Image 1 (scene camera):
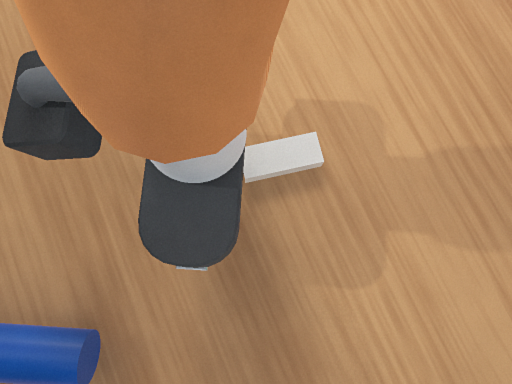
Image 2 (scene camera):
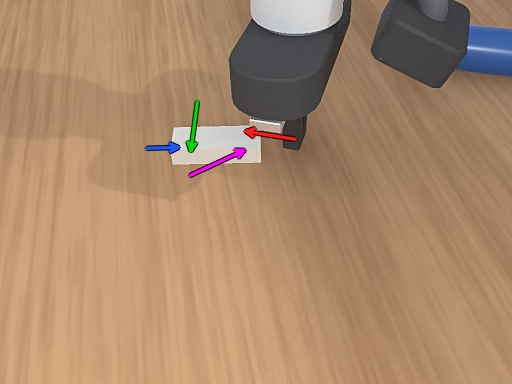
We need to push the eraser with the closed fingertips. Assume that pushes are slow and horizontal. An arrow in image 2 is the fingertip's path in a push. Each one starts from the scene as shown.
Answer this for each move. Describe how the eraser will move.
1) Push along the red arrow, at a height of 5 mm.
It slides, and turns counterclockwise by about 10° (seen from above).
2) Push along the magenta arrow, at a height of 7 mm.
It slides, and turns counterclockwise by about 20° (seen from above).
